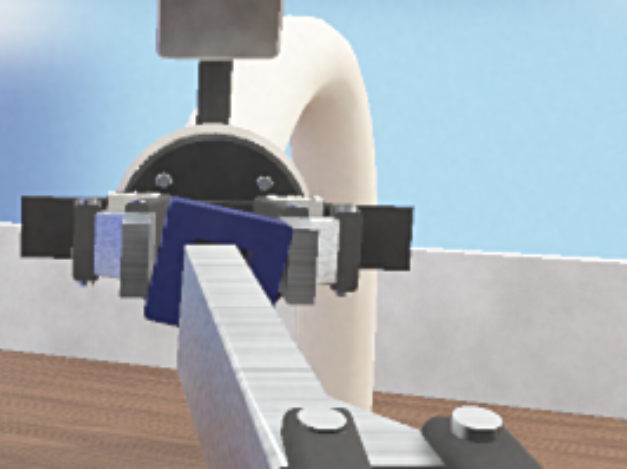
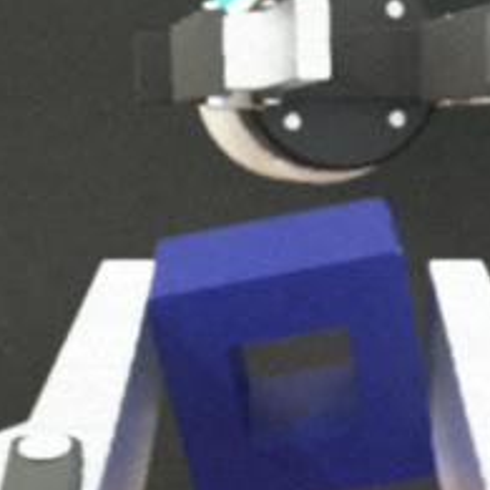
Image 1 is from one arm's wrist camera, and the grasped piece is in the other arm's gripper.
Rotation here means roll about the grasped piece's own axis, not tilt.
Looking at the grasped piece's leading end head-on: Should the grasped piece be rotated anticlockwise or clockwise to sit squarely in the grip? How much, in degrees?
anticlockwise, 11.0°

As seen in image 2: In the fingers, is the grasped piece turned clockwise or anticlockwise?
anticlockwise
